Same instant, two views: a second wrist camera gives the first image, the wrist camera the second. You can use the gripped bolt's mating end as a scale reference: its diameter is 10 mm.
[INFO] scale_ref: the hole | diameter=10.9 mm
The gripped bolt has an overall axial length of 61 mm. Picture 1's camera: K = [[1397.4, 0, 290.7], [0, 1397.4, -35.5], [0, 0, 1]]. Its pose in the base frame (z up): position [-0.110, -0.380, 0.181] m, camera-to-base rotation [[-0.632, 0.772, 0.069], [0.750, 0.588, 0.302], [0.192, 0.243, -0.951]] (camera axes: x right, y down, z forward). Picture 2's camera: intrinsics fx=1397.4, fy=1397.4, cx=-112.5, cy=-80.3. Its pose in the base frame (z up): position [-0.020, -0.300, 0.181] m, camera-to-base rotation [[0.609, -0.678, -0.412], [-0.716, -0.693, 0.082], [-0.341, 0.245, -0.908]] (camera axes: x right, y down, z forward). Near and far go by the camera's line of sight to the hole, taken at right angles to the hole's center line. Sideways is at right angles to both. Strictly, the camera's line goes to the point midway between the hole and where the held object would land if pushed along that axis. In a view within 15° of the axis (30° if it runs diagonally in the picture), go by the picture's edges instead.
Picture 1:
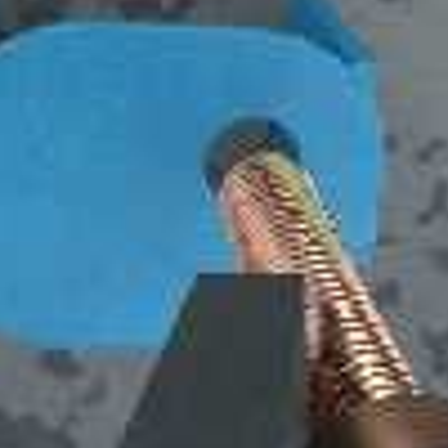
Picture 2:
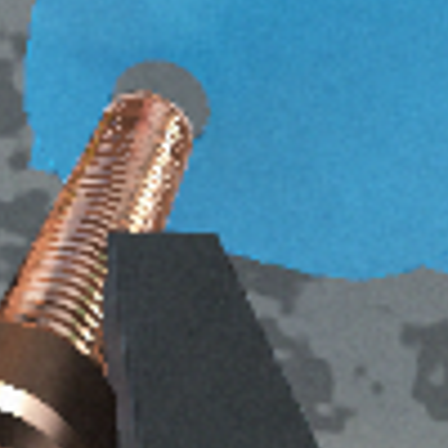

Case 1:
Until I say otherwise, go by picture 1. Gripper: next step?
It's lined up and straight, so push it straight in.
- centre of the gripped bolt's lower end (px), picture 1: (265, 194)
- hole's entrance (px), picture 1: (252, 163)
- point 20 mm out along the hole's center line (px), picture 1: (286, 239)
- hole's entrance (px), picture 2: (159, 107)
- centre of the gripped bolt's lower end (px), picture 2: (146, 133)
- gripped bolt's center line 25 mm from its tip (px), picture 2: (97, 243)
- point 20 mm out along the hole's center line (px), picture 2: (125, 183)
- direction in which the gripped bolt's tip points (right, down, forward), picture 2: [0.34, -0.25, 0.91]
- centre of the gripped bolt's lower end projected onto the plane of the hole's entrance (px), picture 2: (159, 105)
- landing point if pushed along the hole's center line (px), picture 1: (252, 165)
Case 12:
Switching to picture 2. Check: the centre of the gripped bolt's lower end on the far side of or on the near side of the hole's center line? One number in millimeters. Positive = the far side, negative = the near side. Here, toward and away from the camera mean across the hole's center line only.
-0.3
